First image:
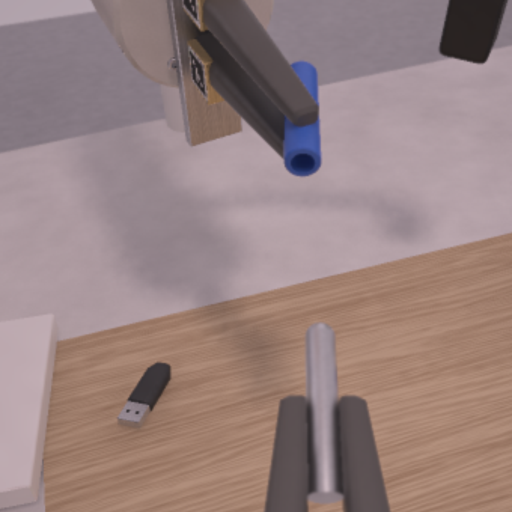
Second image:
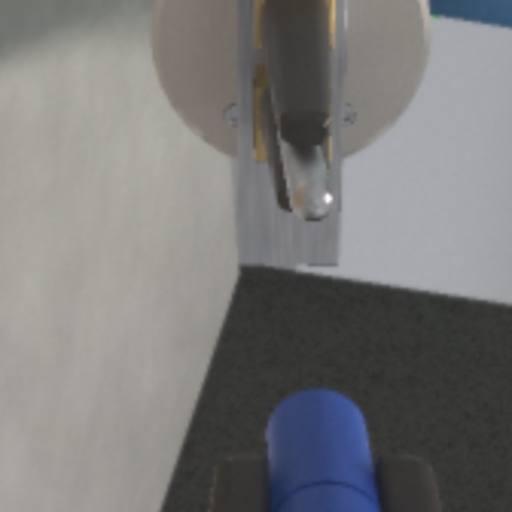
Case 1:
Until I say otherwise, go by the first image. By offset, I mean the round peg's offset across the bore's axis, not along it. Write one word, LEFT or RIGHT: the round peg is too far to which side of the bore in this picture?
RIGHT
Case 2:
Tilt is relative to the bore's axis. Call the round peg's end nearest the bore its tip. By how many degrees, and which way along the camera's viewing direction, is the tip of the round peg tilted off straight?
2° toward the camera
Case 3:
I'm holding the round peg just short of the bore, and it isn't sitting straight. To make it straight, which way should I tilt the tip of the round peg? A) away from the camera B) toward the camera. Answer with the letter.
A
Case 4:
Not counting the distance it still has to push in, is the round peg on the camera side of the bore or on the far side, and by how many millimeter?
On the camera side, 3 mm.
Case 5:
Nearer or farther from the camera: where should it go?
farther
